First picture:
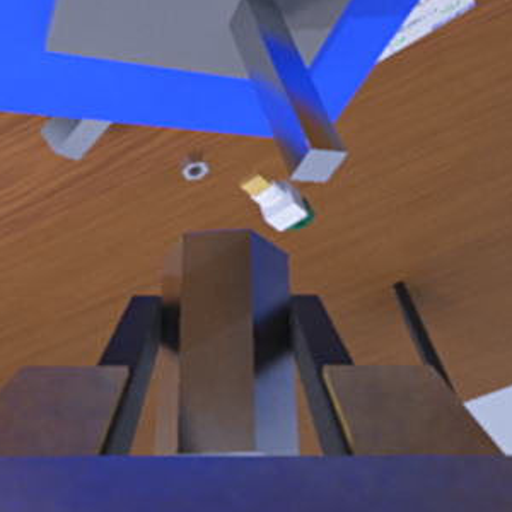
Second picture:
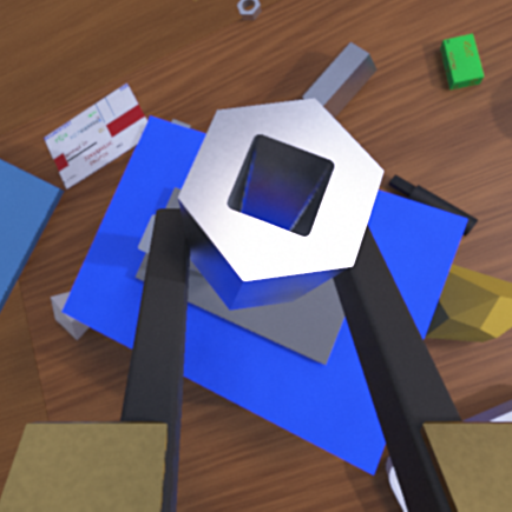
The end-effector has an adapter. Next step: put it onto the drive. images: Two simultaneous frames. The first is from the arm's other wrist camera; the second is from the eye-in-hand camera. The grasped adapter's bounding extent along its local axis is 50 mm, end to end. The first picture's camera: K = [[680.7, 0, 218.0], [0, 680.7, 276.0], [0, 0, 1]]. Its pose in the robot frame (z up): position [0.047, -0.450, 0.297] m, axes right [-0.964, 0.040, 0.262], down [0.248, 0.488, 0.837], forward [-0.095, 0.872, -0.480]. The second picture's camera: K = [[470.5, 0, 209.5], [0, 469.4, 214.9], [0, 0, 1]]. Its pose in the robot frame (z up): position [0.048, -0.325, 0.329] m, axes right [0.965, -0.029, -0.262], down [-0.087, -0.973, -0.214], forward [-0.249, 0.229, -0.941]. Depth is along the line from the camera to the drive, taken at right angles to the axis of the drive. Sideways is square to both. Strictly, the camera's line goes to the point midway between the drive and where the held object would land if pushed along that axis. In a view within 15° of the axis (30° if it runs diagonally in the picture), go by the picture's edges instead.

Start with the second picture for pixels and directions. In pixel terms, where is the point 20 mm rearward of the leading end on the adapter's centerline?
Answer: [260, 233]

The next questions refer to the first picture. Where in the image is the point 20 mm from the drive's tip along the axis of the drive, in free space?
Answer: [343, 222]

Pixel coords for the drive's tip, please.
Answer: [318, 166]

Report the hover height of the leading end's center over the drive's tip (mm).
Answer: 27.8

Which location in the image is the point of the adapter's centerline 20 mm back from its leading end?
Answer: [224, 333]

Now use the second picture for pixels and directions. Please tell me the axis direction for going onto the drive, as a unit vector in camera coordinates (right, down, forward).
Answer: [0.26, 0.21, 0.94]

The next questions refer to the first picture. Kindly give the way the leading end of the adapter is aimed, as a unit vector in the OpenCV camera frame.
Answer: [0.00, -0.90, 0.44]

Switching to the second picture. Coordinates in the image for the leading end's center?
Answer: [252, 252]

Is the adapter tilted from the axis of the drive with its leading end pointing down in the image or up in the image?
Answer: down

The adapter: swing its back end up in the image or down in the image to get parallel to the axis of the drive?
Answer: down

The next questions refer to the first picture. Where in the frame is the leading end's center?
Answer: [224, 257]

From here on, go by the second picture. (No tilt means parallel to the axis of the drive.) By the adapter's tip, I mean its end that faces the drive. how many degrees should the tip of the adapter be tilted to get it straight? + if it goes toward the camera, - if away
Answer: +12°

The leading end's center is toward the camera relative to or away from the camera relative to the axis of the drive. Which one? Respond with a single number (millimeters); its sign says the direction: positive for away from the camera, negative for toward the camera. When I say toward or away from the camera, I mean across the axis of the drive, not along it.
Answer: -35.6

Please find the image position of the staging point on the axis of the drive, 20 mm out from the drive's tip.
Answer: [136, 226]

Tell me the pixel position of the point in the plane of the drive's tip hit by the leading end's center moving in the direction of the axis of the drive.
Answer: [268, 265]

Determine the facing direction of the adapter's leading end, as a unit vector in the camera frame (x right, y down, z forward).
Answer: [0.00, 0.28, 0.96]

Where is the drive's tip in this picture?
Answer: [161, 237]

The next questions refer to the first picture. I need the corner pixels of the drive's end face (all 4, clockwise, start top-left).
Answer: [310, 149], [348, 152], [325, 182], [289, 179]

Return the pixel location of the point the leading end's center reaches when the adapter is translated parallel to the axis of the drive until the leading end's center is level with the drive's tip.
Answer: [196, 170]

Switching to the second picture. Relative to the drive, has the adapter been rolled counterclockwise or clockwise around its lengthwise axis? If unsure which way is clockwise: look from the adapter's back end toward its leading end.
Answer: counterclockwise
